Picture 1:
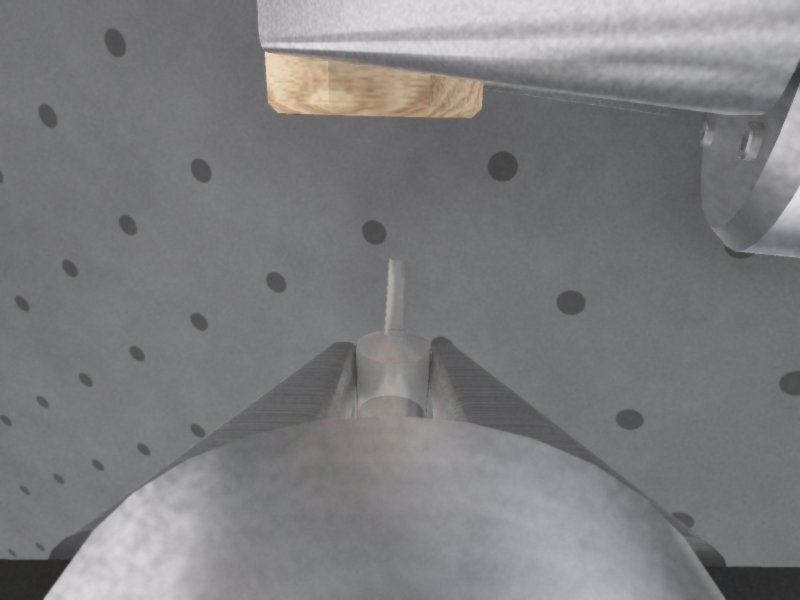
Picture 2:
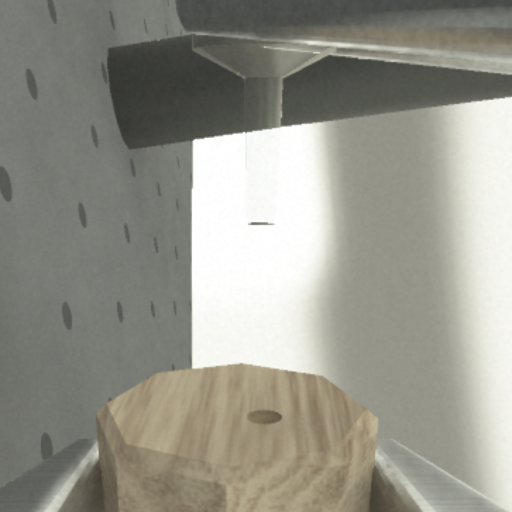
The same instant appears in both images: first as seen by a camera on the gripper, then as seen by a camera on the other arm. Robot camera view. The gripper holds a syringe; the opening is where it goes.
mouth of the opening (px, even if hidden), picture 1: [385, 115]
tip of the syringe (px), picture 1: [397, 258]
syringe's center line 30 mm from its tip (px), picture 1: [392, 385]
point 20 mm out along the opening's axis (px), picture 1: [384, 220]
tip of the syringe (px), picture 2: [260, 224]
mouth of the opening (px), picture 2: [264, 416]
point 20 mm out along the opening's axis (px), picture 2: [266, 279]
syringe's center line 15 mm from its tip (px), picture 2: [263, 96]
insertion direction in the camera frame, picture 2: [0.00, 0.93, 0.36]
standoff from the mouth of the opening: 27.8 mm
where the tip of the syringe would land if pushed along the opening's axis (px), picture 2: [258, 424]
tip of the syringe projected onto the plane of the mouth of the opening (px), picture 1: [401, 115]
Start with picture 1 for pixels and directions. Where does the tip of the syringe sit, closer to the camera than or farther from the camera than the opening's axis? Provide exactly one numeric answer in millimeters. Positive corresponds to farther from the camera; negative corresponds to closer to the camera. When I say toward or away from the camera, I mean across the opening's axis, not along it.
-0.2
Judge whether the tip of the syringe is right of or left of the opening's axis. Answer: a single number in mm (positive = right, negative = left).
2.9
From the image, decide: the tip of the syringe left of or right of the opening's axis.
right
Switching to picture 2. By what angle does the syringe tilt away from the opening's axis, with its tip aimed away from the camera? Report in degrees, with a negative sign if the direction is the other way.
-1
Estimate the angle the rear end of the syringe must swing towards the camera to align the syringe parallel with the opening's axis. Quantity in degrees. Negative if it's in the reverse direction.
1
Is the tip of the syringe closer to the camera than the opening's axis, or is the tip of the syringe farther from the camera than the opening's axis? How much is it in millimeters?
closer, 2.8 mm
